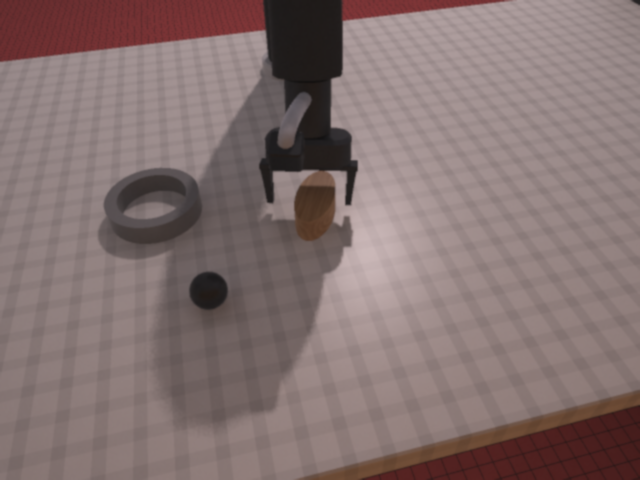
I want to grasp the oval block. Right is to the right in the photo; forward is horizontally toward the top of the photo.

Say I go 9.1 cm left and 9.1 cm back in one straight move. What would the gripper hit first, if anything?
The oval block
